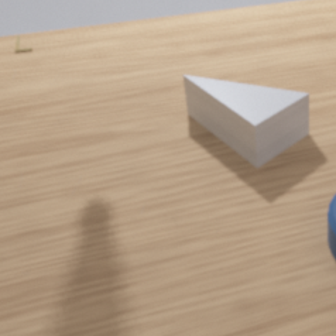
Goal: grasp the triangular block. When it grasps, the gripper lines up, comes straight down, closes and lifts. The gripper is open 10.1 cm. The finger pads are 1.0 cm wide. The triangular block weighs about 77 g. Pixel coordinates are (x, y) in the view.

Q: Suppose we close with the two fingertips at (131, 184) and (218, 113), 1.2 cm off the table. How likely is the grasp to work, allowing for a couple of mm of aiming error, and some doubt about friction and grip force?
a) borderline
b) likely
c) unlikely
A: c
